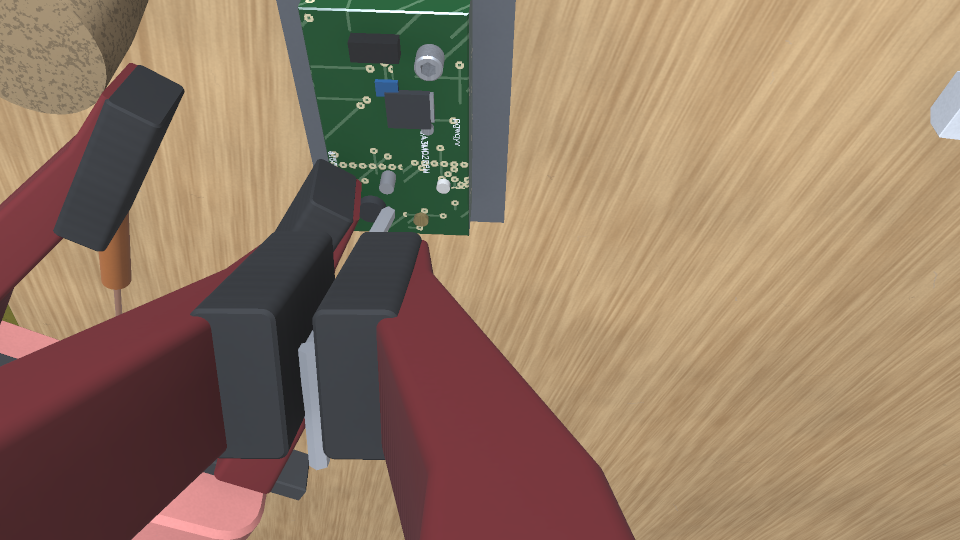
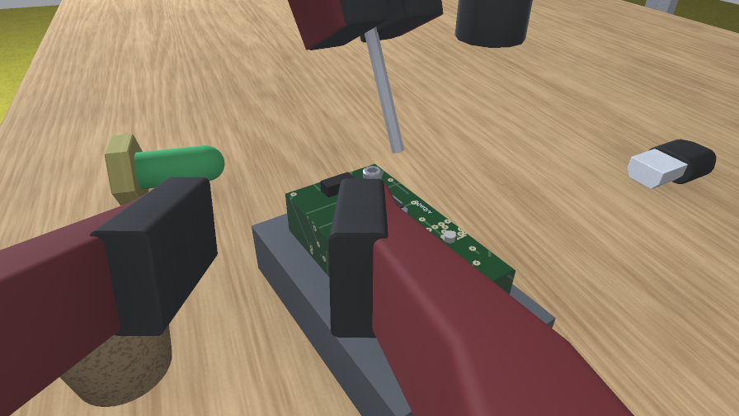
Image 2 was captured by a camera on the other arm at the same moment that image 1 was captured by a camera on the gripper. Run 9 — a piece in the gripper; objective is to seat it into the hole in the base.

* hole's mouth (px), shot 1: (428, 69)
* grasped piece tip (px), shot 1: (388, 212)
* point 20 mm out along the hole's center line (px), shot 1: (418, 128)
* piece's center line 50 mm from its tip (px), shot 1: (323, 334)
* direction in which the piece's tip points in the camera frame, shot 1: [0.08, -0.44, 0.89]
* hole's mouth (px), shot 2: (372, 170)
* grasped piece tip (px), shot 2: (398, 151)
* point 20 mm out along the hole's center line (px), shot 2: (373, 113)
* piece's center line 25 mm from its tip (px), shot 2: (376, 54)
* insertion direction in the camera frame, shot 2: [-0.01, 0.82, 0.58]
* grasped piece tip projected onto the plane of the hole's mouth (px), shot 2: (394, 212)
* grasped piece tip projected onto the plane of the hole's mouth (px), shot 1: (400, 153)

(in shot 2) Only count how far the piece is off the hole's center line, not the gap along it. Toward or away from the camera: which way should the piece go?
Away from the camera

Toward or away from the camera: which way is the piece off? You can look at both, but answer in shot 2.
Toward the camera

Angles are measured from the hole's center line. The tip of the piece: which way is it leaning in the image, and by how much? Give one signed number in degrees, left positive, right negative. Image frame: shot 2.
-15°

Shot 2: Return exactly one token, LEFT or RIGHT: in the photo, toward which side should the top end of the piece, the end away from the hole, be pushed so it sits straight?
RIGHT

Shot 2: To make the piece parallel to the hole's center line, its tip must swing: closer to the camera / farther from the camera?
farther

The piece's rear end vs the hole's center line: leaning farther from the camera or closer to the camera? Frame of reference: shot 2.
farther
